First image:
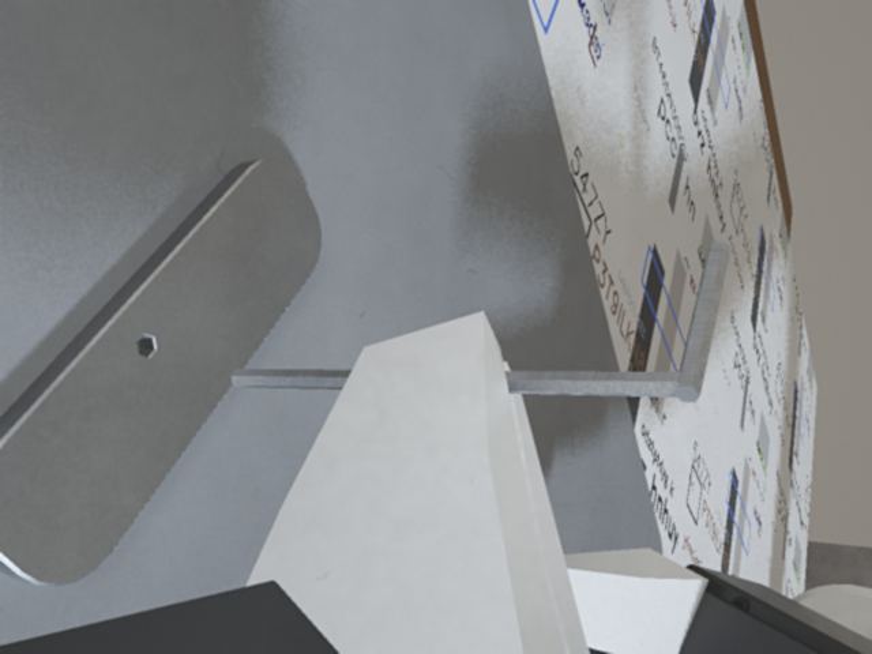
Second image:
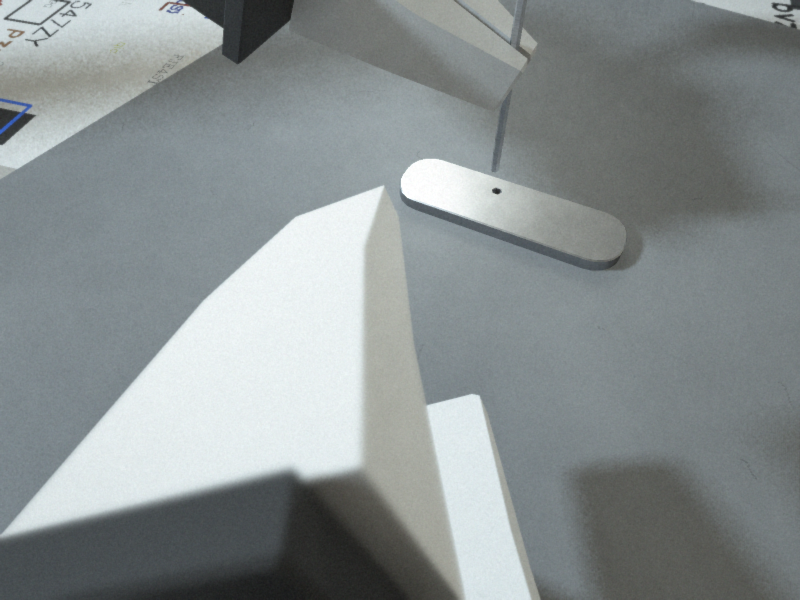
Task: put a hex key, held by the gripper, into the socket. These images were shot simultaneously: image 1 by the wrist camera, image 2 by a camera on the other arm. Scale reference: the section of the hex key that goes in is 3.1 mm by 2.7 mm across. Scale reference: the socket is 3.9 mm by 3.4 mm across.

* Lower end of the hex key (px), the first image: (236, 378)
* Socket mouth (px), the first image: (146, 346)
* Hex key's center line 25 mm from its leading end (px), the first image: (362, 380)
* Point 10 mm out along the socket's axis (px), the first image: (189, 345)
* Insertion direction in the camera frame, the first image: [-0.86, 0.02, 0.51]
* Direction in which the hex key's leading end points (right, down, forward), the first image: [-0.86, 0.02, 0.51]
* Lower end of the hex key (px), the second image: (494, 170)
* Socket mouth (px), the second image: (496, 190)
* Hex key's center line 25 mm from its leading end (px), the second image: (503, 112)
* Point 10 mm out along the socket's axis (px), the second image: (500, 171)
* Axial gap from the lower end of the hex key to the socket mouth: 16.0 mm
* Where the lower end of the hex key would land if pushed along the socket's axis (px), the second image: (489, 201)
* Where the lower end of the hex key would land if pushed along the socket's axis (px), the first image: (168, 377)
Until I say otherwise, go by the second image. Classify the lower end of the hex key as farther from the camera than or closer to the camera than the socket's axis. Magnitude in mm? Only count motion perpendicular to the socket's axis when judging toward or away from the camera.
6.7 mm closer
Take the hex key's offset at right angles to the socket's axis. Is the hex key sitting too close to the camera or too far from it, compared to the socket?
Too close
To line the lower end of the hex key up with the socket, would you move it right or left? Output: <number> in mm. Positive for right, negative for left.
+2.2
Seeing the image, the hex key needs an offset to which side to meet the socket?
The right
